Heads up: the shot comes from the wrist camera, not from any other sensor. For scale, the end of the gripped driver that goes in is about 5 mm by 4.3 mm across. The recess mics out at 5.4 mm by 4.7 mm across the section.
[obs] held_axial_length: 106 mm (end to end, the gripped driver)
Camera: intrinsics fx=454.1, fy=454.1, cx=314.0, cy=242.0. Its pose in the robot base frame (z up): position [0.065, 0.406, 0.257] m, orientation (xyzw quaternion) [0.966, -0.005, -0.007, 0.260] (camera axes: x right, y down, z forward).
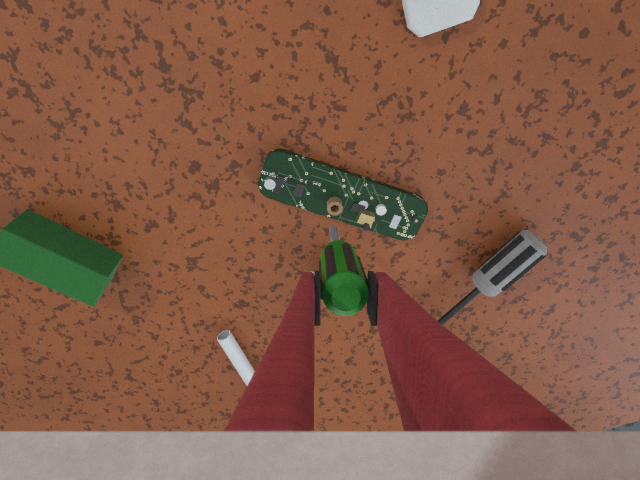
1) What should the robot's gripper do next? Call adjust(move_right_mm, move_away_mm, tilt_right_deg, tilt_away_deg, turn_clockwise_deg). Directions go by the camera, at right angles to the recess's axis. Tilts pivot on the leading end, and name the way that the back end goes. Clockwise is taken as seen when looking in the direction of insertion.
adjust(1.6, -3.3, -2, 16, 19)
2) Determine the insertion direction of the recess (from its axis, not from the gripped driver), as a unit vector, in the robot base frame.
[0.00, 0.00, -1.00]
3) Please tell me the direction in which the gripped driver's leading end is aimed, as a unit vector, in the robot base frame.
[-0.01, -0.28, -0.96]
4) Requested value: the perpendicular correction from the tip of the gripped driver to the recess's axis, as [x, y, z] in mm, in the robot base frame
[1.4, 3.4, 0.0]
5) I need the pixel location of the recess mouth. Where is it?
(334, 208)
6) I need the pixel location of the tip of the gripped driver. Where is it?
(333, 229)
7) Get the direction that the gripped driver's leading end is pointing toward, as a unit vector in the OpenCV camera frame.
[0.00, -0.24, 0.97]
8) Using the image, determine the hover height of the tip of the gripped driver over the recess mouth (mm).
19.8 mm
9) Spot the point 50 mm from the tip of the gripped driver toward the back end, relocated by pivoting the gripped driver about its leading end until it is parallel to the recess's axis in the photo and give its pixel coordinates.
(336, 281)
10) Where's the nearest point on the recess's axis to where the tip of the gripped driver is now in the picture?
(335, 224)
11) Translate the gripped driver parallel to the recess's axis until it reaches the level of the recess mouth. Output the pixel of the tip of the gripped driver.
(332, 213)
